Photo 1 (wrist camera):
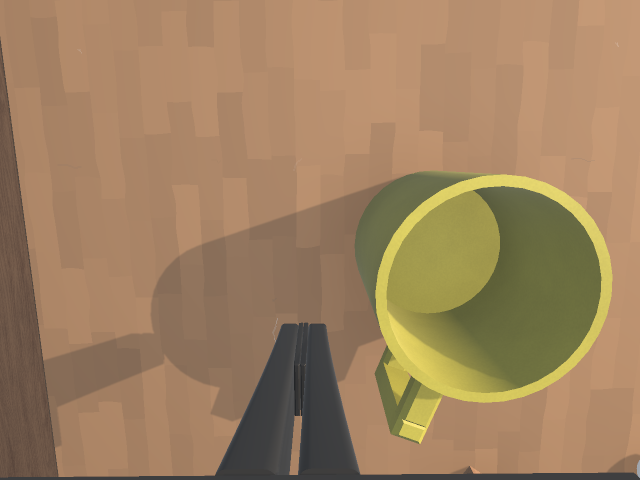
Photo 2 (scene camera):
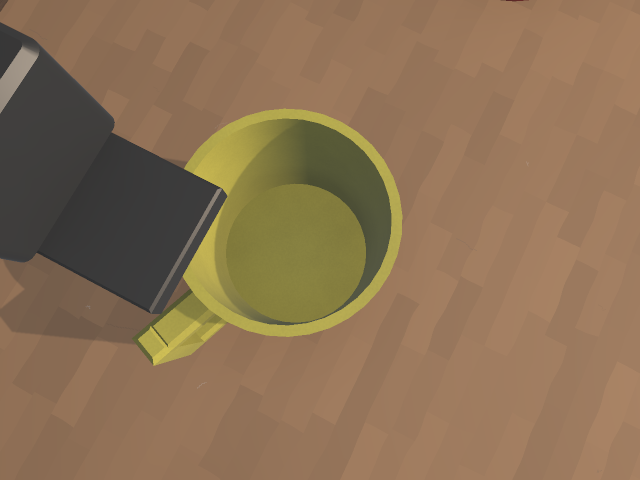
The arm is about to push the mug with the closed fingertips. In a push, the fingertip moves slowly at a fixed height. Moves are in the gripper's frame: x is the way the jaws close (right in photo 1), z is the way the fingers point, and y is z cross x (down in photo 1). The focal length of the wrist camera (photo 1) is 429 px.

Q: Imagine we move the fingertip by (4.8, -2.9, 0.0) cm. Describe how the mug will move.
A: It slides, and turns clockwise by about 30° (seen from above).
